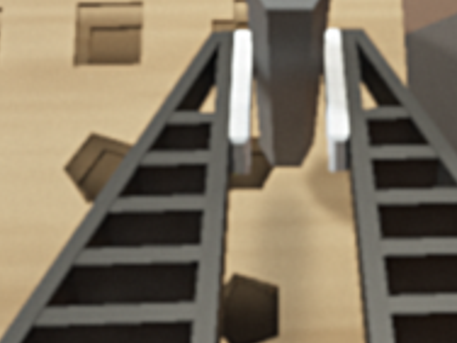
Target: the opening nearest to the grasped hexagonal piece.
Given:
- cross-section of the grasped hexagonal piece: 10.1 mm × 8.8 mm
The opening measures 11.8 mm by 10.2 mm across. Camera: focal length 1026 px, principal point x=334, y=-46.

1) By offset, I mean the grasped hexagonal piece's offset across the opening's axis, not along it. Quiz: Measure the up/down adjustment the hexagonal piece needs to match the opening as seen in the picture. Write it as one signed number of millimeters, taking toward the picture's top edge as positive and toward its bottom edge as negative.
-2 mm

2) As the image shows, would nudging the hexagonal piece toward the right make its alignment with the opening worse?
Yes
